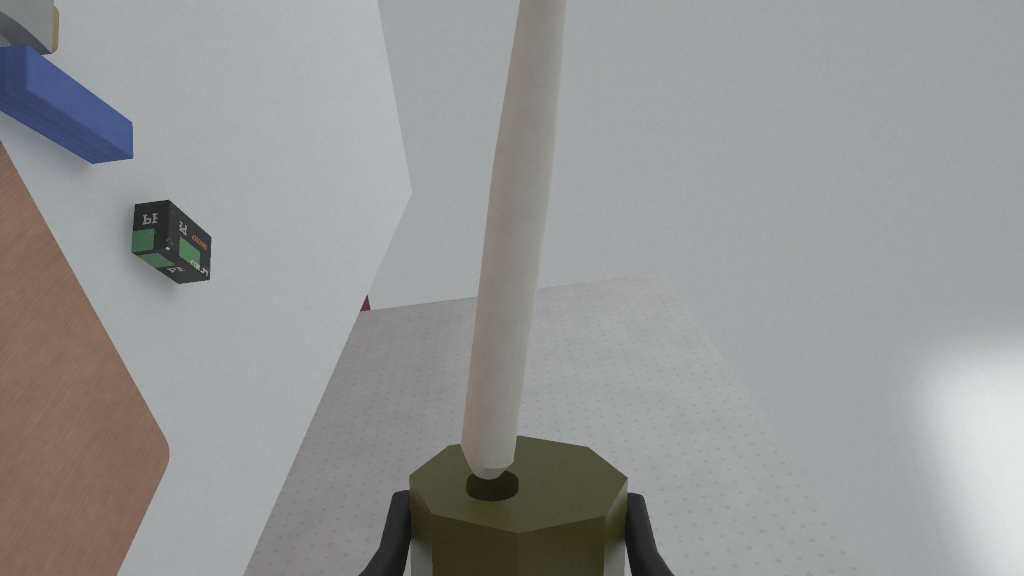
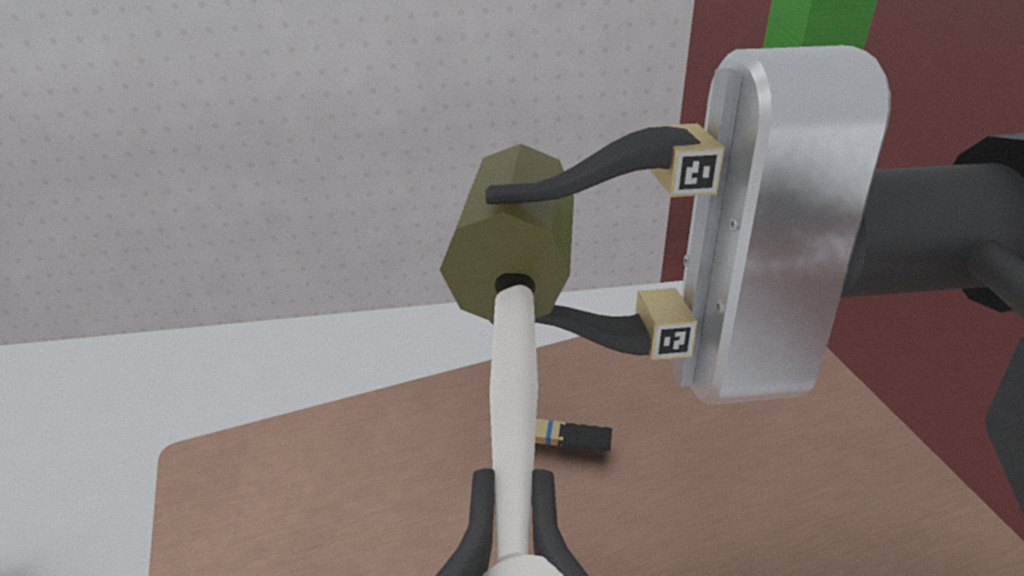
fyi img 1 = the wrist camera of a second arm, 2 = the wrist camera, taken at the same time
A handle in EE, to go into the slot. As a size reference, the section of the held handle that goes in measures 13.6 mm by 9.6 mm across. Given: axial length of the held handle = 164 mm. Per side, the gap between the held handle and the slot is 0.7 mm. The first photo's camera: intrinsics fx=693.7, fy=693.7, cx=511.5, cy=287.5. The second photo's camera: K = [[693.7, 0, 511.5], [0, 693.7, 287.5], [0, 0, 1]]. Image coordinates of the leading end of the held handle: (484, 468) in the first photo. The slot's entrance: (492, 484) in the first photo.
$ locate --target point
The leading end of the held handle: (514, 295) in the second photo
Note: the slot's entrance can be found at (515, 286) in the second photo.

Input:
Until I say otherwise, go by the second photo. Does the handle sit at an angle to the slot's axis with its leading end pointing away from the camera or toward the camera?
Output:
away
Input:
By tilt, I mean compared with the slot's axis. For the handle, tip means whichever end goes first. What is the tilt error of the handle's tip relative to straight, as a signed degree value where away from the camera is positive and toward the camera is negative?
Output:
+7°
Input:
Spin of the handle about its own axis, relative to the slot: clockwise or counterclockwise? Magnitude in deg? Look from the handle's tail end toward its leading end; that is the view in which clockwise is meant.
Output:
counterclockwise, 23°
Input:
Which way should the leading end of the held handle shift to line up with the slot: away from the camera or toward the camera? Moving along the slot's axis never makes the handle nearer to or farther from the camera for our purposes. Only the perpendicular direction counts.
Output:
toward
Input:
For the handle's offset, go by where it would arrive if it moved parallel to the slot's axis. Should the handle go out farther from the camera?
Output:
No
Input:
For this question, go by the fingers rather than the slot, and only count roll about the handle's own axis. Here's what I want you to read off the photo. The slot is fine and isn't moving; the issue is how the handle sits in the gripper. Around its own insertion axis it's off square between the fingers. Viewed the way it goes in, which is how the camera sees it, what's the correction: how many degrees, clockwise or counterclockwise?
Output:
24 degrees clockwise
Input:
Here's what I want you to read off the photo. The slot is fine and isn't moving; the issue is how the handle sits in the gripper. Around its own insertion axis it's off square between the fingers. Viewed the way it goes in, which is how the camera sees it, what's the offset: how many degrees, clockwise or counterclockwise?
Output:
24 degrees counterclockwise
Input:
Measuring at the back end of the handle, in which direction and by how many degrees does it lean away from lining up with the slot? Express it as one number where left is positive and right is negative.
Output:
-4°
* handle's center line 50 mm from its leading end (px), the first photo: (514, 233)
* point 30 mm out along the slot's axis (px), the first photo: (492, 344)
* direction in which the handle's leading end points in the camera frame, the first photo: [-0.12, 0.96, 0.26]
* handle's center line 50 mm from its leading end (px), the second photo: (513, 367)
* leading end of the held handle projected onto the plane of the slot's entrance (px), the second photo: (515, 290)
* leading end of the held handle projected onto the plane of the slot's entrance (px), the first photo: (484, 484)
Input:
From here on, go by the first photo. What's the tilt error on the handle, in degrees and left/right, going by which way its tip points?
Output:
6° left
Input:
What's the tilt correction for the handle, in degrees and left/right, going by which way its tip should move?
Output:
6° right
